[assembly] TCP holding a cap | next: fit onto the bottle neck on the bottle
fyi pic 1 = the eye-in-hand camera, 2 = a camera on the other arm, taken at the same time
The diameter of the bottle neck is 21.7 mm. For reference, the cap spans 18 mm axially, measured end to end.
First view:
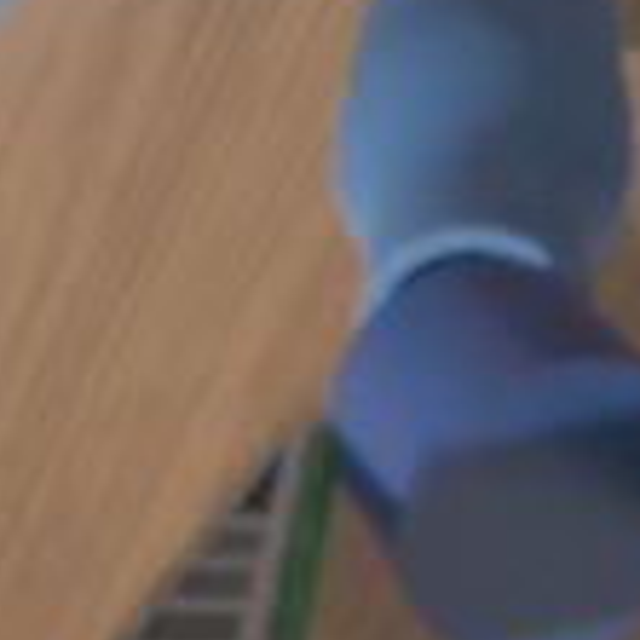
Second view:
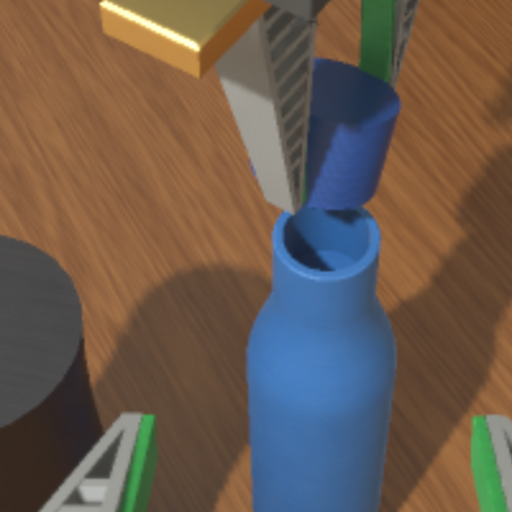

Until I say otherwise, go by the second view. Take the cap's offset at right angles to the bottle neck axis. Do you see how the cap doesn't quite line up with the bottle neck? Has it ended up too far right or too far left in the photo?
It's ended up too far left.
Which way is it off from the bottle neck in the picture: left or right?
Left
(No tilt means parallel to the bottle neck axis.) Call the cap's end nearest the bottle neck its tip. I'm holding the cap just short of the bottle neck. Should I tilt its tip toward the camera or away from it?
Away from the camera.
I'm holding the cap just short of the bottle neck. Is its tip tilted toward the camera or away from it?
Toward the camera.
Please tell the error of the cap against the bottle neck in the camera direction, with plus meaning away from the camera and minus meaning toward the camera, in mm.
+1.7 mm
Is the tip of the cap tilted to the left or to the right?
The tip is tilted to the left.
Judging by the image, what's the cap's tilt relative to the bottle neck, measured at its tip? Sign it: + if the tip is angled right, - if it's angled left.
-11°
